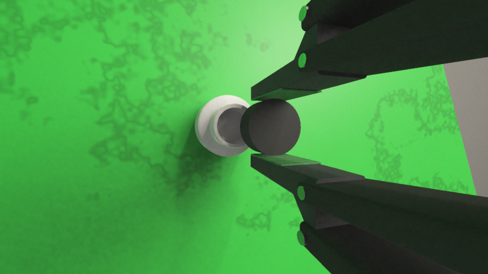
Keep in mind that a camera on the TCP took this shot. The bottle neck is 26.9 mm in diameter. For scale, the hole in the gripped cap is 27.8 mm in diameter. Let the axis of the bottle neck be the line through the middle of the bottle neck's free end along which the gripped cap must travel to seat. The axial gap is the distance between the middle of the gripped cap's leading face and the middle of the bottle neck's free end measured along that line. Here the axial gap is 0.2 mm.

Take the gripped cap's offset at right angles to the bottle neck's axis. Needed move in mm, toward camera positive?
18.7 mm

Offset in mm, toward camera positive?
-18.7 mm
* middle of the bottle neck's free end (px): [235, 125]
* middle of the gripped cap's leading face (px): [264, 127]
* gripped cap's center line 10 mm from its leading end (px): [271, 127]
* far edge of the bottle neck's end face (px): [255, 125]
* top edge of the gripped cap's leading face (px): [264, 101]
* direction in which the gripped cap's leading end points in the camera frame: [-0.29, -0.02, 0.96]
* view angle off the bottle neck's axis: 16 degrees
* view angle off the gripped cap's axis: 24 degrees
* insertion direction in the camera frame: [-0.29, -0.02, 0.96]
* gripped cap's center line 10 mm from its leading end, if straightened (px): [271, 127]
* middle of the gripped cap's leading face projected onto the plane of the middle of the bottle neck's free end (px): [264, 127]
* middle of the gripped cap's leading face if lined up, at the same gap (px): [235, 125]
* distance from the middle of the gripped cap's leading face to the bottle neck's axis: 18.7 mm
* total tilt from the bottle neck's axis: 0 degrees
